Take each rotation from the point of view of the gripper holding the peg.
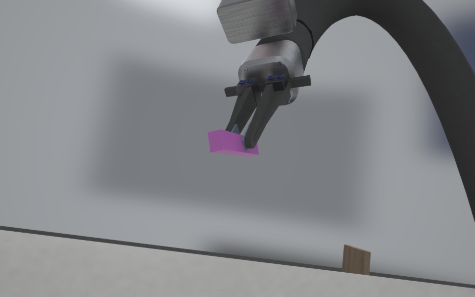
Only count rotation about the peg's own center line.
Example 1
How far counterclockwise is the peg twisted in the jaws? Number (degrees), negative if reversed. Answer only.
-7.7
